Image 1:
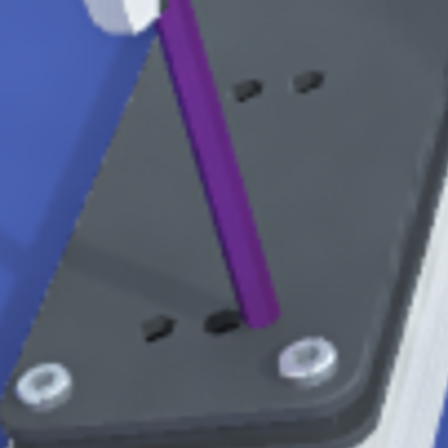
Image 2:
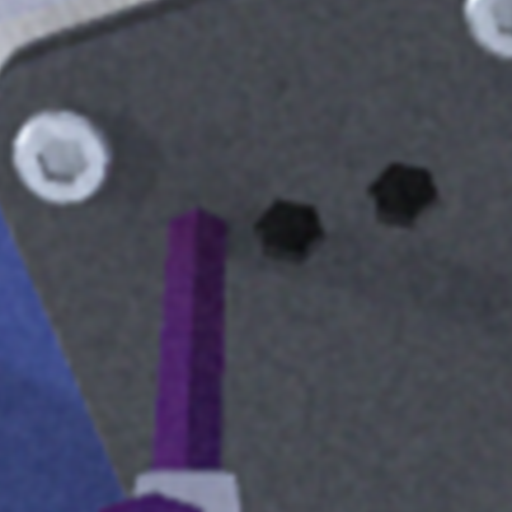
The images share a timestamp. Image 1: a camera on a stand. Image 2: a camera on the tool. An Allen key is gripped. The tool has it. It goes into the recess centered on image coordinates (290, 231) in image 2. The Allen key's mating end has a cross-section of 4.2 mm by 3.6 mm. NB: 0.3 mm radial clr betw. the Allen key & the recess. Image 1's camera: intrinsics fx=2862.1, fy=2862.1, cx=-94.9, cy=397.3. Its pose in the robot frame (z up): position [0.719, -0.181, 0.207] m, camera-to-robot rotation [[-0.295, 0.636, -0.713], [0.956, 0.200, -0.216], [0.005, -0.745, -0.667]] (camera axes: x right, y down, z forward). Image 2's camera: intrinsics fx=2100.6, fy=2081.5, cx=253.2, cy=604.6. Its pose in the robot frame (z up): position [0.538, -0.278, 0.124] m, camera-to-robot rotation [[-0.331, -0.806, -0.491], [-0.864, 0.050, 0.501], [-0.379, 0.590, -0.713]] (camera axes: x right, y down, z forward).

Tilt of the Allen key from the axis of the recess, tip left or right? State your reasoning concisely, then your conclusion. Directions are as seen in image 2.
Tip at (197, 233)
20 mm back along its center line: (190, 408)
If it were straight, that would be at (174, 373)
The difference has a component of 19.2 px right
At about 18.4 px/mm, that's 19.2 / 18.4 = 1.0 mm
Its back end leans asin(1.0 / 20) = 3° that way, so its tip points left
Final answer: Left

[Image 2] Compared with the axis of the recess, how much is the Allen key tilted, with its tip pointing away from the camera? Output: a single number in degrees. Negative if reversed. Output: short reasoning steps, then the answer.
Tip at (197, 233)
20 mm back along its center line: (190, 408)
If it were straight, that would be at (174, 373)
The difference has a component of 34.2 px away from the camera
At about 16.37 px/mm, that's 34.2 / 16.37 = 2.1 mm
Its back end leans asin(2.1 / 20) = 6° that way, so its tip points towards the camera
Final answer: -6

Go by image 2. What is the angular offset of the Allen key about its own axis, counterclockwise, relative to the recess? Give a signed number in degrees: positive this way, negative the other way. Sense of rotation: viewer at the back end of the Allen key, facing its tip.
-19

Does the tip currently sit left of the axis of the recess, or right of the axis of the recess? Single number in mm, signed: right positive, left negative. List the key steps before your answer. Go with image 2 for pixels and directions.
Tip at (197, 233), recess at (290, 231)
Gap along the axis ≈ 1.3 mm
Pushed straight in, it lands at (199, 225)
Its miss has a component of 91.2 px left
Scale that way ≈ 15.96 px/mm
Offset = 91.2 / 15.96 = 5.7 mm
Final answer: -5.7
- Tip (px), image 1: (262, 320)
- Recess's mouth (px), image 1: (222, 322)
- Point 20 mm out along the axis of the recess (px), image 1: (166, 165)
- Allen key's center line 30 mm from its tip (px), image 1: (186, 59)
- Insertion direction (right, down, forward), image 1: [0.34, 0.77, 0.54]
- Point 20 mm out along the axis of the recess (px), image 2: (280, 369)
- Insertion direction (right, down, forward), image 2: [0.04, -0.53, 0.85]
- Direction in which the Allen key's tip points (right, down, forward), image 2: [0.00, -0.62, 0.78]
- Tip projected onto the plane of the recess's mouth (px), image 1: (266, 330)
